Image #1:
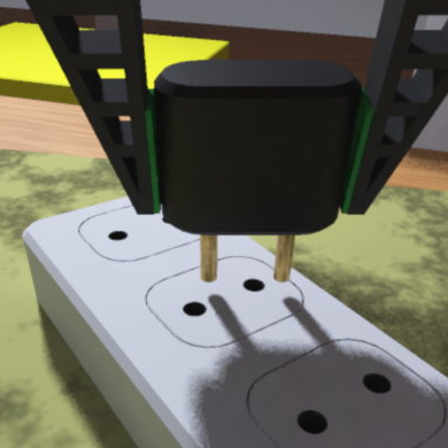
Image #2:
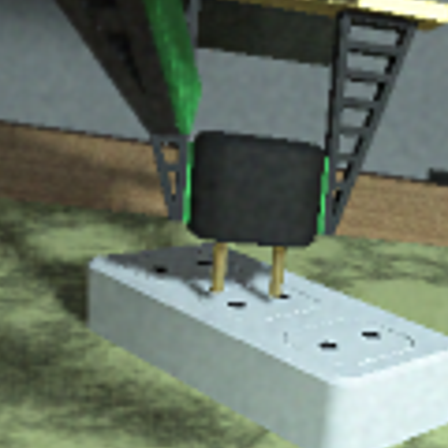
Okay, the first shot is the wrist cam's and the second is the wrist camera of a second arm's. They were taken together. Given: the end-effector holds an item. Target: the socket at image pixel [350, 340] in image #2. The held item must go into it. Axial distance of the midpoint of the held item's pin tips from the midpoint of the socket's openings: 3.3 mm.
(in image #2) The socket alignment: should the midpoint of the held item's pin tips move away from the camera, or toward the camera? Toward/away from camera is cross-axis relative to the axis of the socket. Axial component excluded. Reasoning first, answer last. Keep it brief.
Image #2: tip at [245, 293], socket at [350, 340]
Image #1: tip at [245, 278], socket at [145, 227]
Let g be the gap along the axis, d the offset away from image #2's camera, and s the offset to the right in image #2
s ≈ -34.2 mm
In image #2 it looks 11.4 mm out along the axis: 0.94 g + 0.35 d + 0.02 s = 11.4
In image #1 it looks -14.4 mm out along the axis: 0.87 g - 0.47 d + 0.14 s = -14.4
Solving: g = 3.1 mm, d = 26.2 mm
Answer: Toward

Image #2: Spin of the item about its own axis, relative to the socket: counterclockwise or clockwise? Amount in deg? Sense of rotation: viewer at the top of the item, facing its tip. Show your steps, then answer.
Across its tip, its midline runs from [209, 291] to [281, 296]
Matched to the socket, that would run from [217, 297] to [272, 290]
So it's rolled about 34° clockwise
Answer: Clockwise, 34°

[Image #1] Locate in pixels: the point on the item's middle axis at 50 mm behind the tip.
[257, 77]

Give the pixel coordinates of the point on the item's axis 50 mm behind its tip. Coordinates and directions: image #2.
[261, 142]

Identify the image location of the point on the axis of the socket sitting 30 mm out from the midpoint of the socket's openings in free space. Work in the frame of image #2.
[361, 247]

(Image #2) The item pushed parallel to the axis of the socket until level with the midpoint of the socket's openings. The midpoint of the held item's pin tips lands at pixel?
[245, 303]

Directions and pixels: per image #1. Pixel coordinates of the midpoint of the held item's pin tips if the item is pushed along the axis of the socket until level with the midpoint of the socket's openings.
[244, 288]
